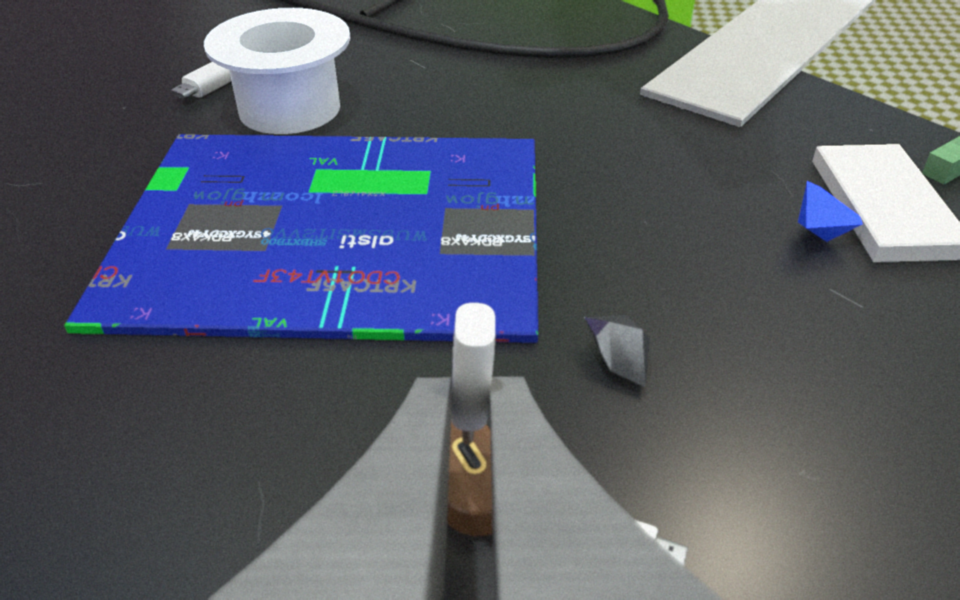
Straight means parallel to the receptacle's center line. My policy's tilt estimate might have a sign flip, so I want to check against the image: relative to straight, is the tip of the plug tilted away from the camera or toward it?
The tip is tilted away from the camera.
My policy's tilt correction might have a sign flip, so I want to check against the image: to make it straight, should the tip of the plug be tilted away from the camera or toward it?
The tip should be tilted toward the camera.
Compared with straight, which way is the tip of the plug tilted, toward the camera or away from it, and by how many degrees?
Away from the camera, 7°
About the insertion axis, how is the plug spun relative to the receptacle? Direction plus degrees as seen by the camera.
CW 27°
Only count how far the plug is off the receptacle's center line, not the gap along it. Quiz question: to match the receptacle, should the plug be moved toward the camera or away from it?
Away from it
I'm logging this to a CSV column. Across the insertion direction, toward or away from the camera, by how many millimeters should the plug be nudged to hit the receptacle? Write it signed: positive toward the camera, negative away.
-1.0
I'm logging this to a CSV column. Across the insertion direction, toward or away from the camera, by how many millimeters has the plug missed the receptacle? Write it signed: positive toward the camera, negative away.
1.0
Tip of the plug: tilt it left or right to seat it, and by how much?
Right by 3°
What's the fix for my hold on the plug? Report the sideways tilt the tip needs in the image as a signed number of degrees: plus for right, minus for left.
3°
